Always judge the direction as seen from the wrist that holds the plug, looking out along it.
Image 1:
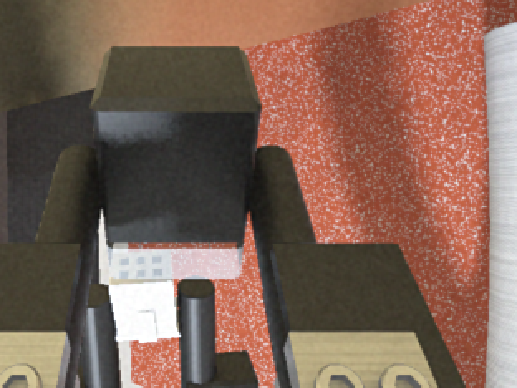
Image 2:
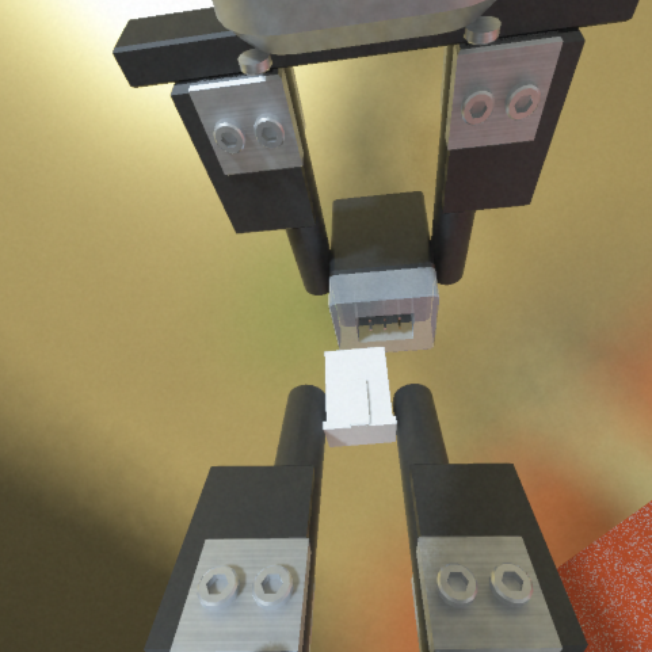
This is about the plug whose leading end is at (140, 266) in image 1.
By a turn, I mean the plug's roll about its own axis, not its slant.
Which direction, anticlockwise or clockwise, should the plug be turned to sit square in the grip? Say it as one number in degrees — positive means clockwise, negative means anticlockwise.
3
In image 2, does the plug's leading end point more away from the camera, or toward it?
away
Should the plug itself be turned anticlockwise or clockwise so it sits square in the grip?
clockwise
